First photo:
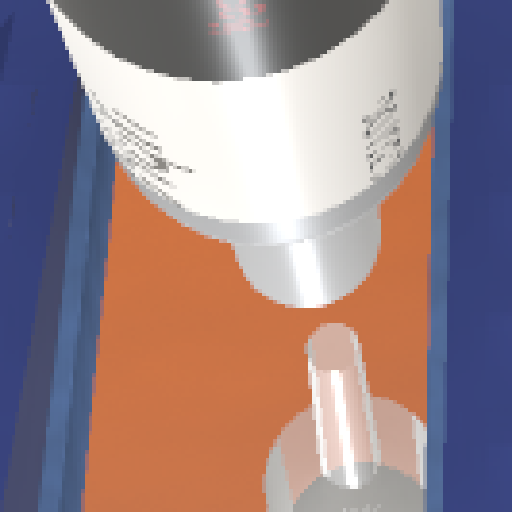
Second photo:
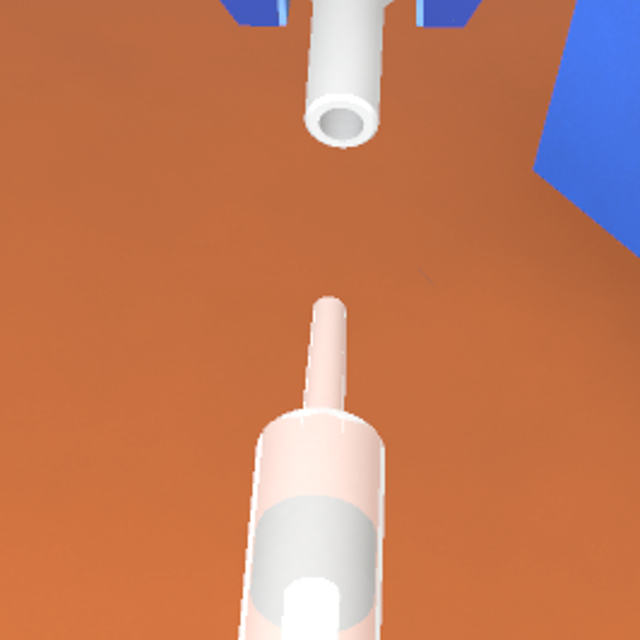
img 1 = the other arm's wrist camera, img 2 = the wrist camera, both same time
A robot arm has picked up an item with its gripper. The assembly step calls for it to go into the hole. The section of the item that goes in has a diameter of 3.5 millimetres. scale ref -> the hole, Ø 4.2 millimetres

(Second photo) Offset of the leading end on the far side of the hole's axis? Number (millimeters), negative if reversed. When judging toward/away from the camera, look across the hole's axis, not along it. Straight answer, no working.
0.0

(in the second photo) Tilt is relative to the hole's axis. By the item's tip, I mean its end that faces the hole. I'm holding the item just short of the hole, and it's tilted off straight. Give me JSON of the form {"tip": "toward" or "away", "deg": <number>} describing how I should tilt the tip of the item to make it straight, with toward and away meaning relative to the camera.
{"tip": "toward", "deg": 11}

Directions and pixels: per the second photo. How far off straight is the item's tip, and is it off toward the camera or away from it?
11°, away from the camera
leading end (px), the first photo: (332, 347)
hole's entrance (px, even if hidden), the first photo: (307, 236)
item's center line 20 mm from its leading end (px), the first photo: (355, 493)
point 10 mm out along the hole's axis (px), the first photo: (320, 291)
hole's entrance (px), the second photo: (341, 124)
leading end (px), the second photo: (329, 309)
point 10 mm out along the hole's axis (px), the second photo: (336, 206)
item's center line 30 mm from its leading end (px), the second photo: (314, 568)
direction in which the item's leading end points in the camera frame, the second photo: [0.01, -0.76, 0.65]
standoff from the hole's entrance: 21.7 mm
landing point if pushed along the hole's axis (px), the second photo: (341, 124)
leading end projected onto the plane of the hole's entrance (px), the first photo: (307, 236)
